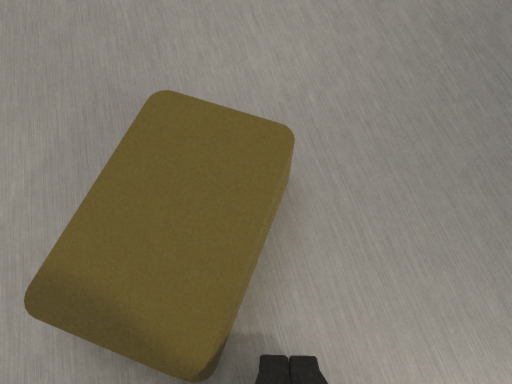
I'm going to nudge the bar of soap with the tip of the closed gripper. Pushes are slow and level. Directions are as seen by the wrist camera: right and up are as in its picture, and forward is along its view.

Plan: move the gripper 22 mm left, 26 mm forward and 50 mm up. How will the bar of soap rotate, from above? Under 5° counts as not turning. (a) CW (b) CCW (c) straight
b
